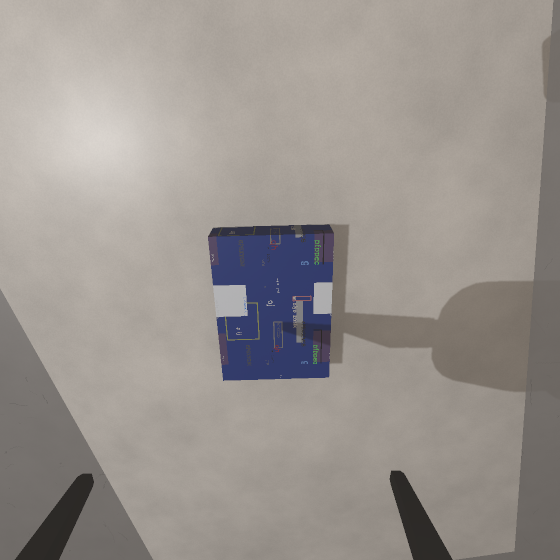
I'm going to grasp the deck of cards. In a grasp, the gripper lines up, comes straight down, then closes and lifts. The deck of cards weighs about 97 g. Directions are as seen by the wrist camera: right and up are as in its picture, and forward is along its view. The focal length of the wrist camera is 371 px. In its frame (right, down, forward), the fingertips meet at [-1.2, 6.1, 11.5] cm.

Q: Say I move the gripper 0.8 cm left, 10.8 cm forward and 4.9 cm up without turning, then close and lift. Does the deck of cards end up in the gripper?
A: No

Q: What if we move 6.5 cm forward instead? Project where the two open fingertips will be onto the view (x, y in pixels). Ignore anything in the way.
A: [160, 406] and [350, 404]

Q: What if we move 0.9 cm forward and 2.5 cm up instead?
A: [106, 387] and [382, 385]
